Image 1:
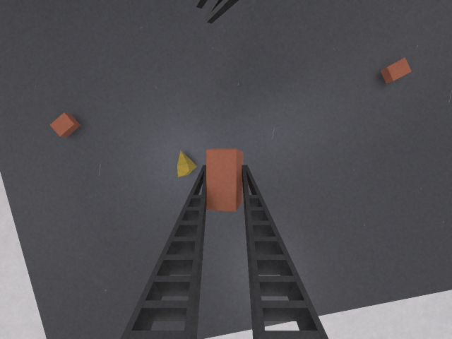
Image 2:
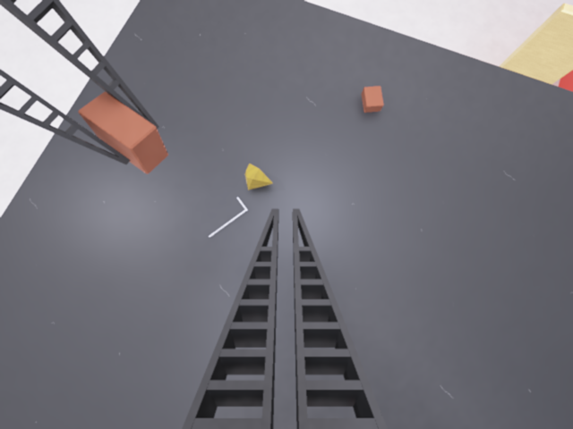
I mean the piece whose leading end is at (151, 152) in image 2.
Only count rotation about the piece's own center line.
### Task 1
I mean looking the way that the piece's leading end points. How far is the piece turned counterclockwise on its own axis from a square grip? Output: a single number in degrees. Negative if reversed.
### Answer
13
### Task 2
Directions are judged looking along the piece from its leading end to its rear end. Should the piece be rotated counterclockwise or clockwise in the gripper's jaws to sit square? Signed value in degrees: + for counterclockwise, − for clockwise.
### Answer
13
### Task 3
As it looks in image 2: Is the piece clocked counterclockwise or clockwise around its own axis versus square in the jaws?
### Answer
Clockwise
